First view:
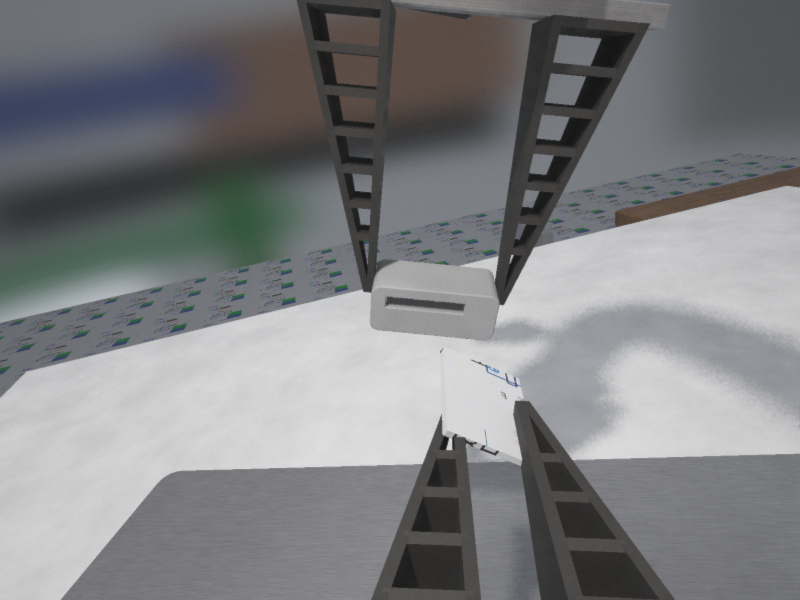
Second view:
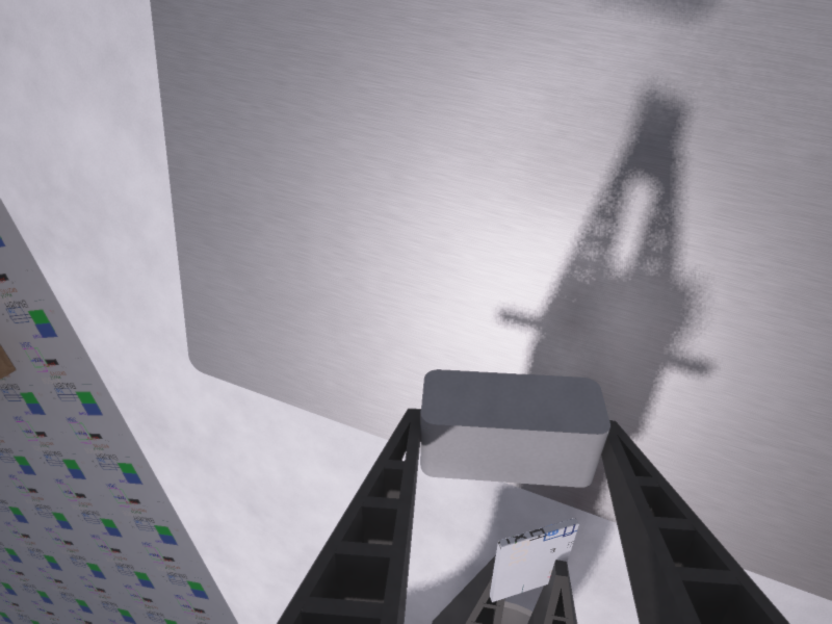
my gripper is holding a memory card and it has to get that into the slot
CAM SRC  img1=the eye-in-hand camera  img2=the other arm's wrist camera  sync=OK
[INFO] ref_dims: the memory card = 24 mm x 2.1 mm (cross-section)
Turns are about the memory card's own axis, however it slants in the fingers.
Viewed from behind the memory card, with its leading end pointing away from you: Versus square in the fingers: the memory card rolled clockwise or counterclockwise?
Clockwise
